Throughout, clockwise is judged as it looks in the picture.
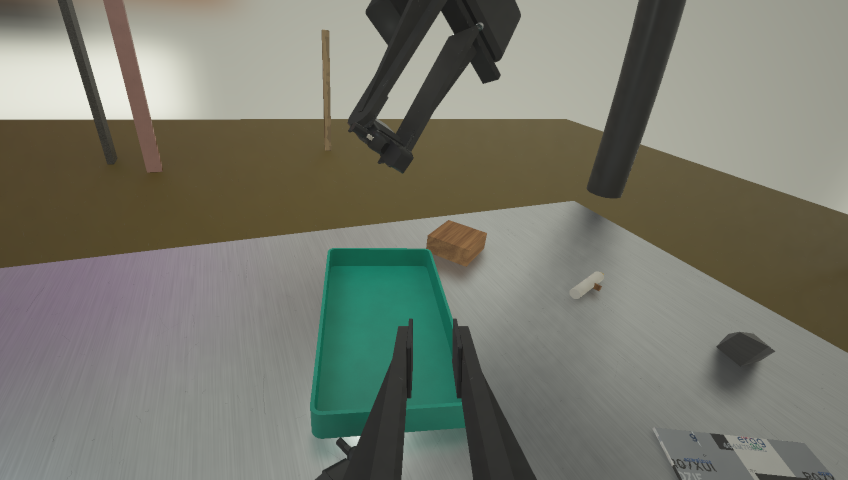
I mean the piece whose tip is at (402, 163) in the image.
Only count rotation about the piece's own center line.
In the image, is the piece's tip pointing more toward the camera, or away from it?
Toward
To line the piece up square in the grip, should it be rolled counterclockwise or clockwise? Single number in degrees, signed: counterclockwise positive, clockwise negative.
-15
